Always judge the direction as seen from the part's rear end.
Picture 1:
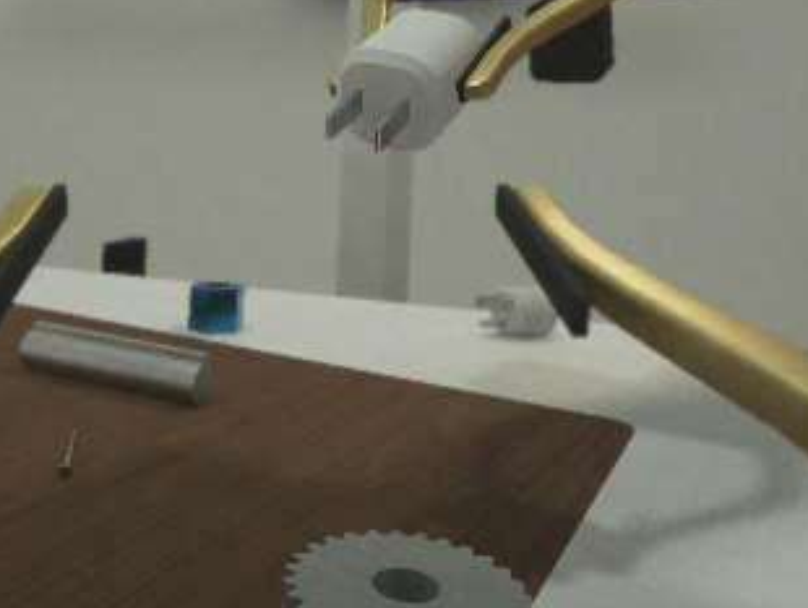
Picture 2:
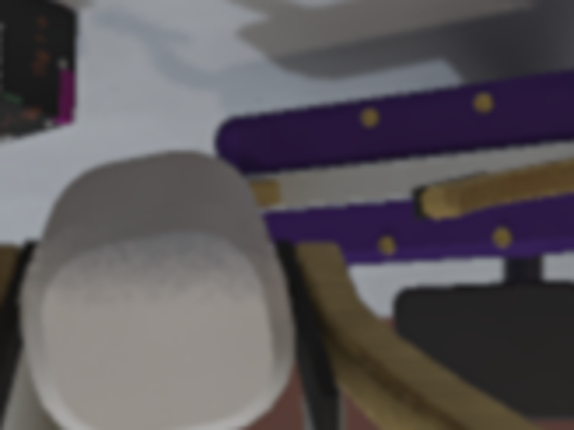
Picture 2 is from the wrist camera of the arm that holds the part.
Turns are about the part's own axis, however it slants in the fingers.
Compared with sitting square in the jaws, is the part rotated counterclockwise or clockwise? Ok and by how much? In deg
Counterclockwise, 11.1°
